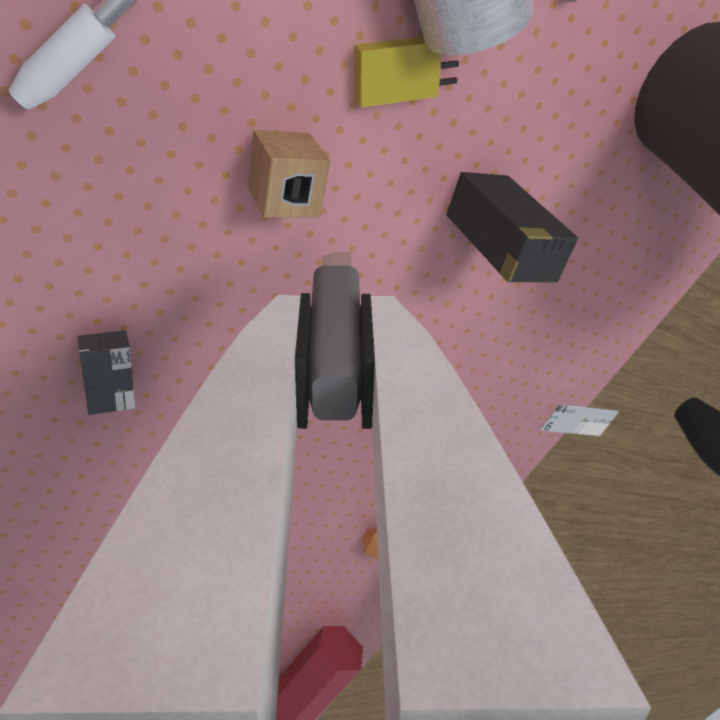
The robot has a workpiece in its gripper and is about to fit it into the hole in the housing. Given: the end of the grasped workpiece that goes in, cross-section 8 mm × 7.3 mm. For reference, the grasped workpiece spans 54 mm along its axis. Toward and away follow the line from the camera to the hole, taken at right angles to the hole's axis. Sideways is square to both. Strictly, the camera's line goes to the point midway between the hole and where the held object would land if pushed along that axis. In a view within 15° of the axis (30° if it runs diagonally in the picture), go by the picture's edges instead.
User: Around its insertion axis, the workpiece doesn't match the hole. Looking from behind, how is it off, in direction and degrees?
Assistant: Counter-clockwise by 10°

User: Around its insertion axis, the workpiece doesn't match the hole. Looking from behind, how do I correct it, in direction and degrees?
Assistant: Clockwise by 10°

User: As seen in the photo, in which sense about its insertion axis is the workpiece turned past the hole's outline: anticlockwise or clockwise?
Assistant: anticlockwise

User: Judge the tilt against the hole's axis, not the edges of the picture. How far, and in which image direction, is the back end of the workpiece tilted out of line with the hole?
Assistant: 15° to the left

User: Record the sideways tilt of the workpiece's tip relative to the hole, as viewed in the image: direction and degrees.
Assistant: Right, 15°

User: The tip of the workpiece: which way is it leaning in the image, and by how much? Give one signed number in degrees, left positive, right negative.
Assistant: -15°

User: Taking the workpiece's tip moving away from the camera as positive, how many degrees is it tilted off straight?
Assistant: 15°

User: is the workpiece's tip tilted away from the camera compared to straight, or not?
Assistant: yes

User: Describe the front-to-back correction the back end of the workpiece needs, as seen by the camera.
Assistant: Leaning away from the camera

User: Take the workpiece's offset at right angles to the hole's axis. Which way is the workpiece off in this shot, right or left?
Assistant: It's off to the left.

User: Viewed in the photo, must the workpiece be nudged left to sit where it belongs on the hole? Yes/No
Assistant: No

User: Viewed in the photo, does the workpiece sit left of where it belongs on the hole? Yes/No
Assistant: Yes

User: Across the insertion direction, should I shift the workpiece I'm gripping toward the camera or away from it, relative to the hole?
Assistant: I should shift it toward the camera.

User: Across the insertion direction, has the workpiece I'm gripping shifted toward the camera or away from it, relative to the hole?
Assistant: It has shifted away from the camera.
